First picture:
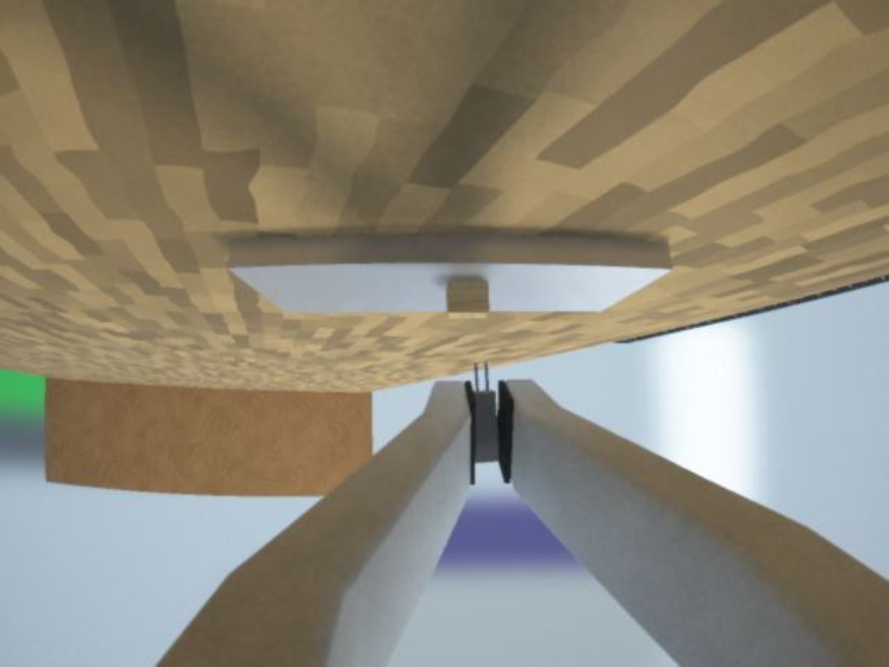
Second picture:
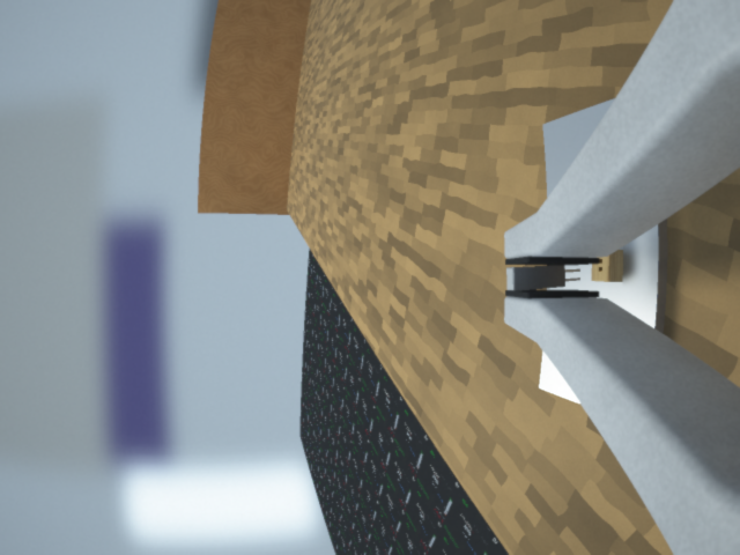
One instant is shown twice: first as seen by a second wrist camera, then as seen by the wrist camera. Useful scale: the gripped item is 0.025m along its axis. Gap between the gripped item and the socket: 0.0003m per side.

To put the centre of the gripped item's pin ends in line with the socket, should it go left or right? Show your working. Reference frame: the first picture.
Tip at (480, 362), socket at (467, 315)
Gap along the axis ≈ 11.9 mm
Pushed straight in, it lands at (479, 315)
Its miss has a component of 12.1 px right
Scale that way ≈ 3.98 px/mm
Offset = 12.1 / 3.98 = 3.0 mm
So: left

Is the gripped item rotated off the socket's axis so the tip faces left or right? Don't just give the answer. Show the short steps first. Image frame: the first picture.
Tip at (480, 362)
20 mm back along its center line: (485, 441)
If it were straight, that would be at (482, 443)
The difference has a component of 3.1 px right
At about 4.04 px/mm, that's 3.1 / 4.04 = 0.8 mm
Its rear end leans asin(0.8 / 20) = 2° that way, so its tip points left
So: left

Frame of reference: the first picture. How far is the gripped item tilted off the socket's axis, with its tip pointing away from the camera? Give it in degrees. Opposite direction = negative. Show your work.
If it were straight, the gripped item would be seen about 84° from end-on
It's seen about 93° from end-on
Its rear end leans 93 - 84 = 9° away from the camera, so its tip points toward the camera
So: -9

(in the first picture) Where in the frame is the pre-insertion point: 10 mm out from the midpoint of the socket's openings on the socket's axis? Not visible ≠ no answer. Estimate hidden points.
(468, 355)

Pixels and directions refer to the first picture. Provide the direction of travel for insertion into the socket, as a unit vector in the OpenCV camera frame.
[-0.02, -0.99, 0.17]

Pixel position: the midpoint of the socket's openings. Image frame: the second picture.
(600, 265)

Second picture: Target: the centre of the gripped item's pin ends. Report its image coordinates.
(579, 274)

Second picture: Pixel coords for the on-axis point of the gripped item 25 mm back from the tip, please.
(510, 279)

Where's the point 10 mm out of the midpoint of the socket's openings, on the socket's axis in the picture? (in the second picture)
(581, 264)

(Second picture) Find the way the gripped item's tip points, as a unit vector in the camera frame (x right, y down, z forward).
[0.98, -0.05, 0.20]

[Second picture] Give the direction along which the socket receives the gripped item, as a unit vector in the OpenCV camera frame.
[0.94, 0.00, 0.34]

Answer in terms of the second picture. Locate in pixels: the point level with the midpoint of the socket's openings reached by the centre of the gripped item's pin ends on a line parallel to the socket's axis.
(602, 274)

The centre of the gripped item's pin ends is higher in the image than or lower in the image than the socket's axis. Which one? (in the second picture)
lower
